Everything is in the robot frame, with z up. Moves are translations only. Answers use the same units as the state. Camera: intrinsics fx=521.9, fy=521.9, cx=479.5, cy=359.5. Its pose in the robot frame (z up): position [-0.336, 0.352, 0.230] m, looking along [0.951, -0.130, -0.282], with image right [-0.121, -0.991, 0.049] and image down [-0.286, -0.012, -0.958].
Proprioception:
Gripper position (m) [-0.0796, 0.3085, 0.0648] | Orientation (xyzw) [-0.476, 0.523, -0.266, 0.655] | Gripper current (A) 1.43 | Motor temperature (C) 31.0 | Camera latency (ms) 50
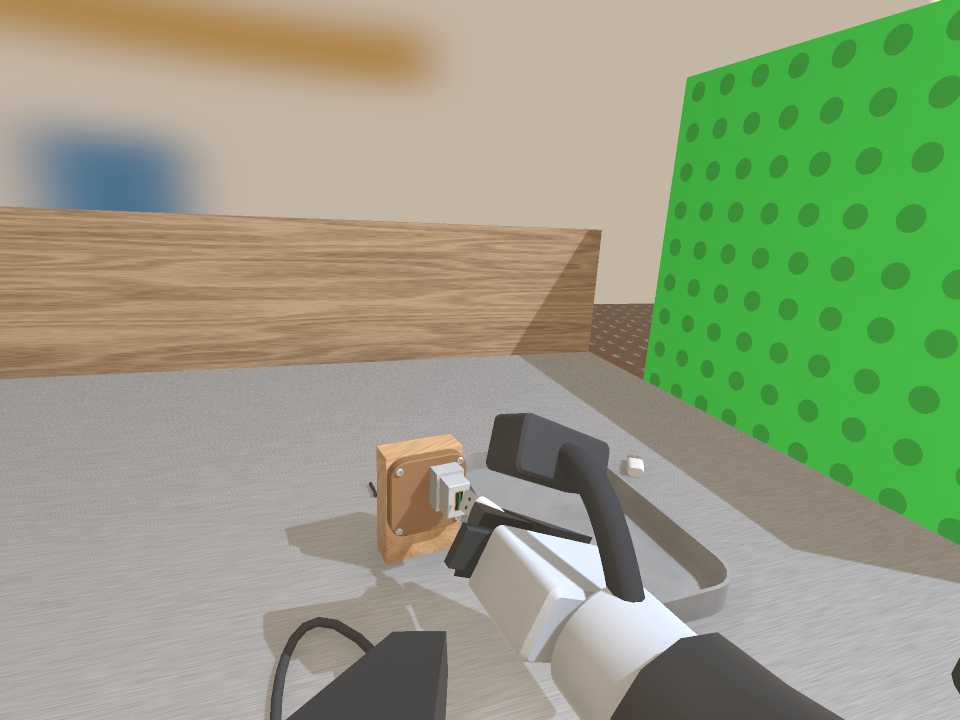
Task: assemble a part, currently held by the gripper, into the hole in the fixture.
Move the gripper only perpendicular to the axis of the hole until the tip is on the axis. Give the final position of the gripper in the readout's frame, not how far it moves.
[-0.0795, 0.3082, 0.0593]
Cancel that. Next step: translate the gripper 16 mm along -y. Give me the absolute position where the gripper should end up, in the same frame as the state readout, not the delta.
[-0.0796, 0.2925, 0.0648]
